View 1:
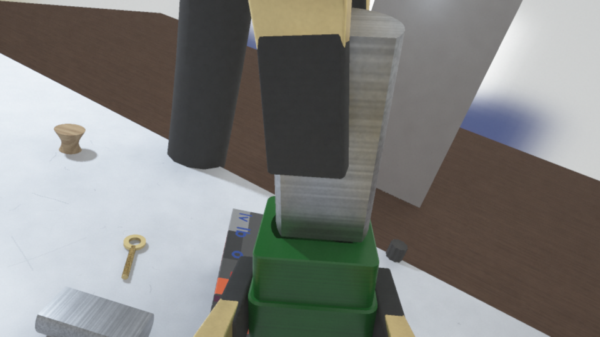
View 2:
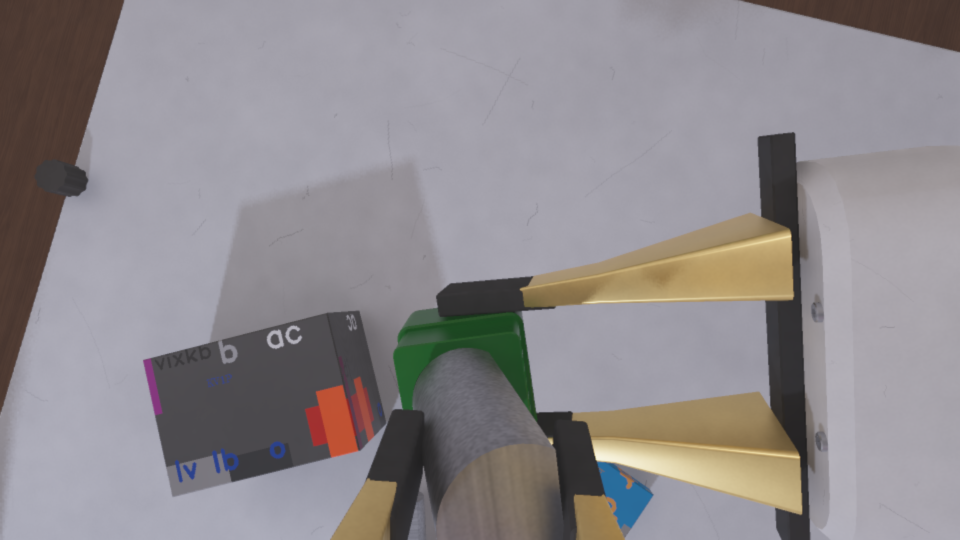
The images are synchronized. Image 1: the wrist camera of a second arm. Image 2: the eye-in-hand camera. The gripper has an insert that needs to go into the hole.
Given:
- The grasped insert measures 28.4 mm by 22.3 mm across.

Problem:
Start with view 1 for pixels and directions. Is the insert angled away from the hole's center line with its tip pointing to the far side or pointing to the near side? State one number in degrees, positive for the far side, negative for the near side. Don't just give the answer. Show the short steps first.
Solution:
If it were straight, the insert would be seen about 58° from end-on
It's seen about 45° from end-on
Its rear end leans 58 - 45 = 13° to the near side, so its tip points to the far side
Answer: 13

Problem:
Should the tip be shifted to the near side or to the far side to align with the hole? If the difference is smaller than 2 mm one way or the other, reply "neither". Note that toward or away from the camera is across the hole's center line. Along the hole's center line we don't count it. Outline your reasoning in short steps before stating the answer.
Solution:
View 1: tip at (322, 219), hole at (316, 225)
View 2: tip at (465, 398), hole at (464, 400)
Let g be the gap along the axis, d the offset away from view 1's camera, and s the offset to the right in view 1
s ≈ 1.6 mm
In view 1 it looks 1.9 mm out along the axis: 0.84 g + 0.55 d = 1.9
In view 2 it looks 0.1 mm across the axis (right is positive): -0.96 d - 0.28 s = 0.1
Solving: g = 2.6 mm, d = -0.6 mm
Answer: neither

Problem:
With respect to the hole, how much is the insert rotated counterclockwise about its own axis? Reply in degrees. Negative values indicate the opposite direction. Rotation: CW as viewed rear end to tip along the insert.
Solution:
-1

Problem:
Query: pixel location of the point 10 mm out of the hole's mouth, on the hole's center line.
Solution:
(318, 197)

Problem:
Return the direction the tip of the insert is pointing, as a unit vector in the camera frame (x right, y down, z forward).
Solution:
[-0.02, 0.80, 0.60]

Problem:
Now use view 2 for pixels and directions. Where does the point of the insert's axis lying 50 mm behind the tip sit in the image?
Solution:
(506, 495)

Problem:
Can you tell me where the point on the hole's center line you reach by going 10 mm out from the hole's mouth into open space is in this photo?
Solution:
(461, 415)

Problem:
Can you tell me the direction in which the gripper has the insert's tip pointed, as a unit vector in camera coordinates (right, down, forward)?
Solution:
[-0.18, -0.15, 0.97]

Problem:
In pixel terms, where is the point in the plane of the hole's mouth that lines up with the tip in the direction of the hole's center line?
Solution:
(465, 395)

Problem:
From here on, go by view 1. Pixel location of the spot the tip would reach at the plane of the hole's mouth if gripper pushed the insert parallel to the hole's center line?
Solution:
(321, 226)

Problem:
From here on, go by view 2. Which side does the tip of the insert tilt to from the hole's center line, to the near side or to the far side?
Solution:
far side

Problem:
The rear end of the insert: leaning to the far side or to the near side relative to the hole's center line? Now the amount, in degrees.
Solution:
near side, 3°
